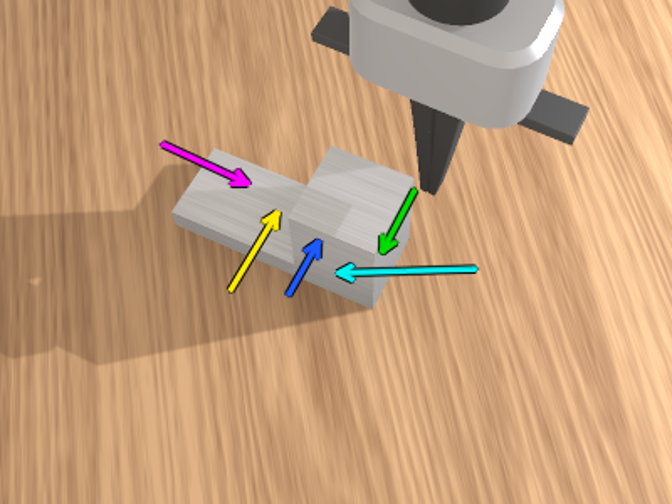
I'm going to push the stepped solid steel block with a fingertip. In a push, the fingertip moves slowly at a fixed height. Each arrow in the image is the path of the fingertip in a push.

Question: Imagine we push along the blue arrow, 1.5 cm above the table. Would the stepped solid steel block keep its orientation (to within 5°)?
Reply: Yes.

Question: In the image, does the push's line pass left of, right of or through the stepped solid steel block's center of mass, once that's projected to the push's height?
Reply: Through it

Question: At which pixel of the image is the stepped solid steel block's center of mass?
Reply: (324, 224)

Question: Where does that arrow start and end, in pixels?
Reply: From (288, 294) to (318, 242)
